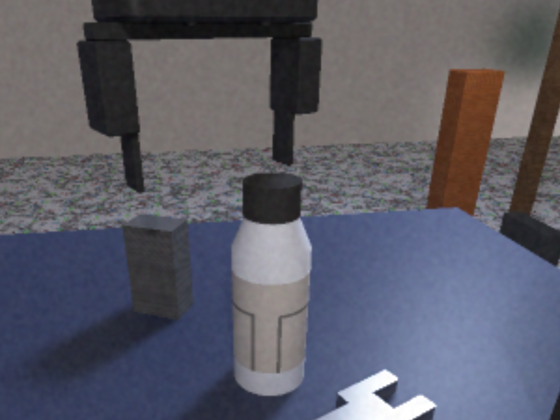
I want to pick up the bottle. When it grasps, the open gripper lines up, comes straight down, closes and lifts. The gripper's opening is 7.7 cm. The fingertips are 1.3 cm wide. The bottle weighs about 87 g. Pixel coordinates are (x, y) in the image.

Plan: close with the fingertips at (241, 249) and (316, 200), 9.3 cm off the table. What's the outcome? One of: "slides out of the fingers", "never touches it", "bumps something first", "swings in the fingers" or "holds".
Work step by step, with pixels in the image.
Way in: clear.
The fingers overlap it by 2.0 cm from their tips.
Width at the pads: 2.7 cm
Once gripped, the pads press on it head-on.
Weight: about 87 g
Center of mass: (270, 296), 0.6 cm horizontally from the middle of where it's gripped
The pads can hold that.
Answer: holds
